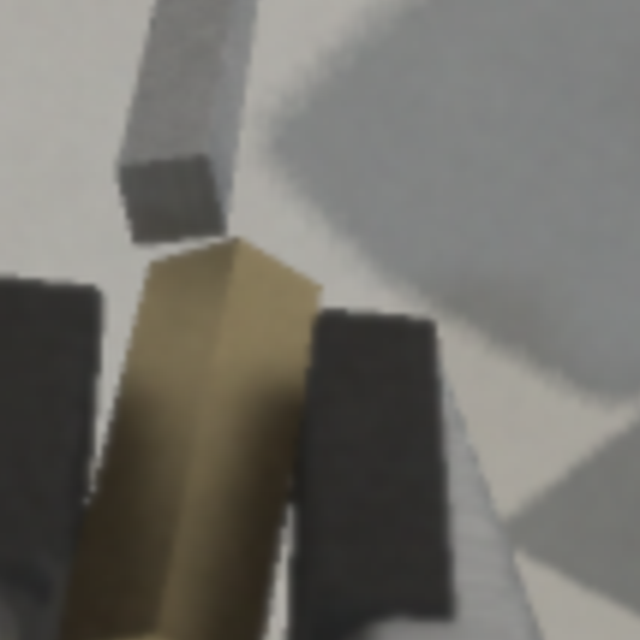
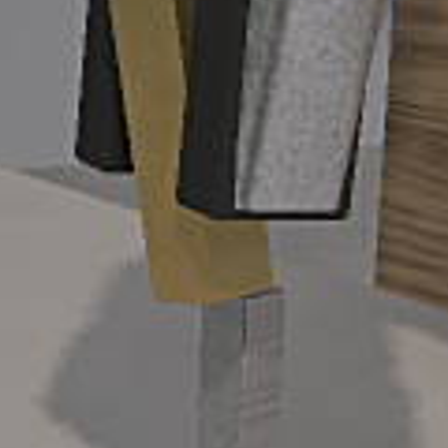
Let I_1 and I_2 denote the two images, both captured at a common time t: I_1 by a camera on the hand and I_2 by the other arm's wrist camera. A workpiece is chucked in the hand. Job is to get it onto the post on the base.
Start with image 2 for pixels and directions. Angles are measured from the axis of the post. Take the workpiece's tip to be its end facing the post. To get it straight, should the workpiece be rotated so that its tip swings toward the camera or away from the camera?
Toward the camera
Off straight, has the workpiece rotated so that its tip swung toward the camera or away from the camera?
Away from the camera
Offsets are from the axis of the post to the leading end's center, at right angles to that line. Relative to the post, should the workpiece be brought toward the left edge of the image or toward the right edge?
It should be brought toward the right edge.
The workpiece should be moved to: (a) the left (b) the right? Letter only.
b
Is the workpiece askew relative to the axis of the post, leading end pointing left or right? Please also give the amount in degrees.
Right, 9 degrees
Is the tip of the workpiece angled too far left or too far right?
Too far right
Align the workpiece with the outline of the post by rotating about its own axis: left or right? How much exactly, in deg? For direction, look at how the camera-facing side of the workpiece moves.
Right, 16 degrees
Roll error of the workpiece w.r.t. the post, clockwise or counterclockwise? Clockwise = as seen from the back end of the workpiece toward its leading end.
Clockwise
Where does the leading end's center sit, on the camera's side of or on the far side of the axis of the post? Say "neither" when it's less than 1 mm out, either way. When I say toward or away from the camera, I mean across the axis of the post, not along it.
Camera's side
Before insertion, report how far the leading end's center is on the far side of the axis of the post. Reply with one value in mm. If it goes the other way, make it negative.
-7.5
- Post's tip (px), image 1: (171, 201)
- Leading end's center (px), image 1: (232, 307)
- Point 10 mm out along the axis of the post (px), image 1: (155, 283)
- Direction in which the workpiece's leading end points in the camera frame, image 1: [0.16, -0.61, 0.78]
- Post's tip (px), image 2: (244, 288)
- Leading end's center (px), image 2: (214, 285)
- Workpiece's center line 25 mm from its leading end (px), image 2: (179, 29)
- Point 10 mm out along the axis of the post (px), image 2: (248, 194)
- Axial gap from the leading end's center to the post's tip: 2.1 mm
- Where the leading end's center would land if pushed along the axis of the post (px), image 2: (213, 306)
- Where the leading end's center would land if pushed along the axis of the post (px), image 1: (234, 290)
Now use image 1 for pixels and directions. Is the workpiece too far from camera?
Yes
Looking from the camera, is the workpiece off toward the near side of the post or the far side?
Far side
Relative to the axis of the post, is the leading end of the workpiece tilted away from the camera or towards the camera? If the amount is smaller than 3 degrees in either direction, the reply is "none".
Towards
